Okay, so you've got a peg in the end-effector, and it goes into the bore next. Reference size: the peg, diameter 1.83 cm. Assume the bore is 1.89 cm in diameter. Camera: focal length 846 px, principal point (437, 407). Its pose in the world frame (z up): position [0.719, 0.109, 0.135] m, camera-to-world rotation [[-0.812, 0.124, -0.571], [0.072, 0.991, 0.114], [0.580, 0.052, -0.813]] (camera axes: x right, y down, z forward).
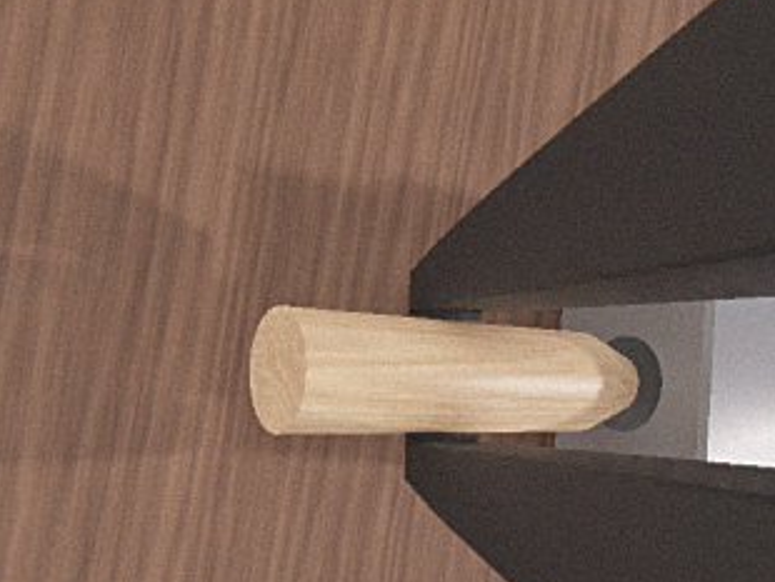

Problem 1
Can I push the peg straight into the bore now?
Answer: Yes. It's lined up and straight, so push it straight in.

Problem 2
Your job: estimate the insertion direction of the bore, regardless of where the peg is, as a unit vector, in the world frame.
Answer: [-0.99, 0.14, 0.00]

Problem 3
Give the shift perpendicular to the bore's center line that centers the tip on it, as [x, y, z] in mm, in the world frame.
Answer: [0.0, 0.0, -0.1]

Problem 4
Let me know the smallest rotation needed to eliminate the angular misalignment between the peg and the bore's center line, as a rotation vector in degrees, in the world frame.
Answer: [0, 1, -1]
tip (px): (616, 383)
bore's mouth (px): (623, 383)
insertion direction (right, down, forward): [0.81, 0.02, 0.58]
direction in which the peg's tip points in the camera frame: [0.80, 0.01, 0.60]
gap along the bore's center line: 2.1 mm
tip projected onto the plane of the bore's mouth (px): (624, 383)
